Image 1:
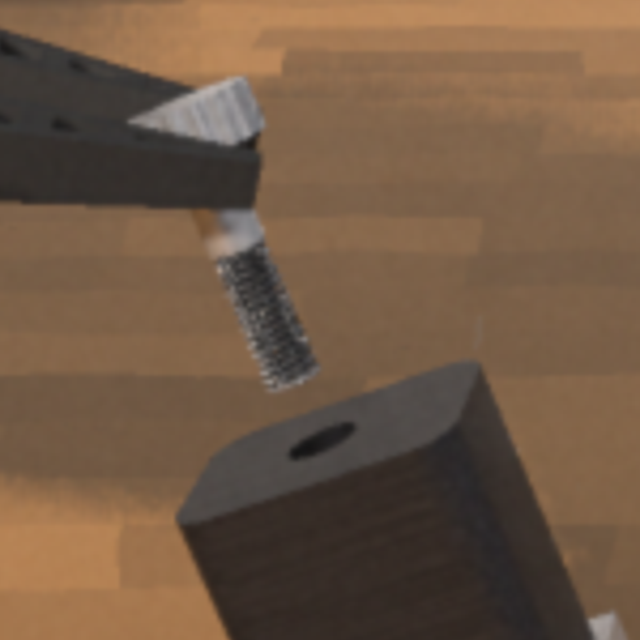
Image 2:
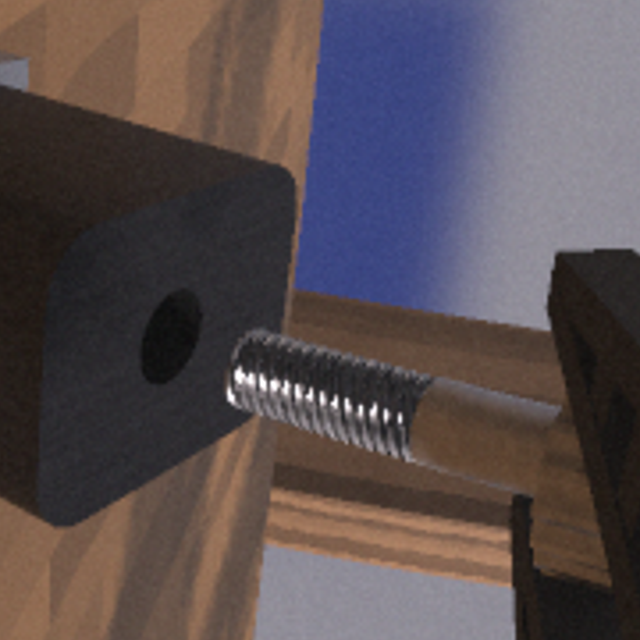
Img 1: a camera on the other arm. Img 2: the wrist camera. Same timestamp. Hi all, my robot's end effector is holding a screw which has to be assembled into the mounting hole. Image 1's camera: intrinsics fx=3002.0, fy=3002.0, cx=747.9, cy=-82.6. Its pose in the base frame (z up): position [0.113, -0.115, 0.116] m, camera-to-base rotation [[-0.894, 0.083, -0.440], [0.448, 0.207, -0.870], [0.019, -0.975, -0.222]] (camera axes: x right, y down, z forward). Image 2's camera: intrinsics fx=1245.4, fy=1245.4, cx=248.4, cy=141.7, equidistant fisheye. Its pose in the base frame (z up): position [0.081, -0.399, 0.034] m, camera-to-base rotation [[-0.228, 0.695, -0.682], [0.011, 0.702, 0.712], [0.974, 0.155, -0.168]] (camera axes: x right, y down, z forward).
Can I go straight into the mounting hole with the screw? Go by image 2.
No. Swing the screw's rear end 4° down in the image and 4° away from the camera, pivoting on its tip. Then slide it straight in.
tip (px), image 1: (295, 381)
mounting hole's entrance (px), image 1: (322, 441)
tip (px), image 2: (247, 368)
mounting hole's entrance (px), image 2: (171, 337)
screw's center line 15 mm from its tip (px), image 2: (481, 435)
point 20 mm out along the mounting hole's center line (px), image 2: (470, 450)
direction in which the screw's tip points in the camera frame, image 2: [-0.82, -0.15, 0.56]
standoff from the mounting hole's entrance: 5.6 mm
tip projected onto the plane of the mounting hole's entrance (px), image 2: (170, 338)
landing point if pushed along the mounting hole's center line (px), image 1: (321, 441)
